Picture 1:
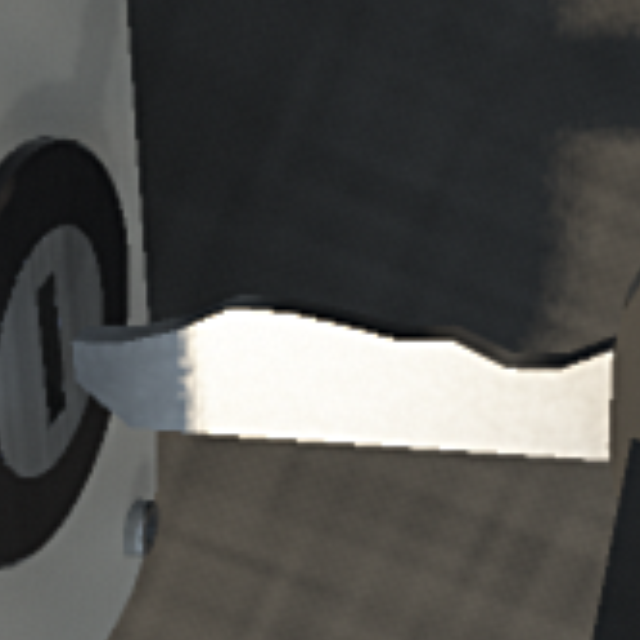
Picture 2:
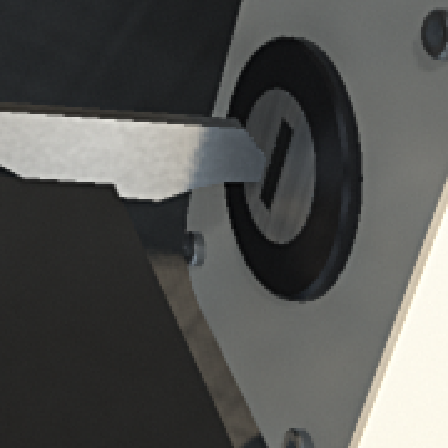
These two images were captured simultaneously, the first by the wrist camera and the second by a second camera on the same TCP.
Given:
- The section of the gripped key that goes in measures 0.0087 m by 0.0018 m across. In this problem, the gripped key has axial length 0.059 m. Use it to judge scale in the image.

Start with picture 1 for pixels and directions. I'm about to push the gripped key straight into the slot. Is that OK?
Yes. It's lined up and straight, so slide it straight in.
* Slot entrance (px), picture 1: (50, 349)
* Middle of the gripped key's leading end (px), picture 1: (80, 353)
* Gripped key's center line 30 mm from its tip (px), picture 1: (588, 388)
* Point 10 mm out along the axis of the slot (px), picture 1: (222, 362)
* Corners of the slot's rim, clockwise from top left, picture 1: (53, 269), (65, 405), (48, 429), (35, 290)
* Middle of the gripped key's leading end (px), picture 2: (259, 164)
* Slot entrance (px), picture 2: (276, 164)
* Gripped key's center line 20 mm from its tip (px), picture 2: (57, 150)
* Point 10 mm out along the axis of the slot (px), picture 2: (176, 158)
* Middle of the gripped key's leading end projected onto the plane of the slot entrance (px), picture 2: (277, 165)
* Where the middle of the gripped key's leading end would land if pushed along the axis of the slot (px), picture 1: (50, 351)
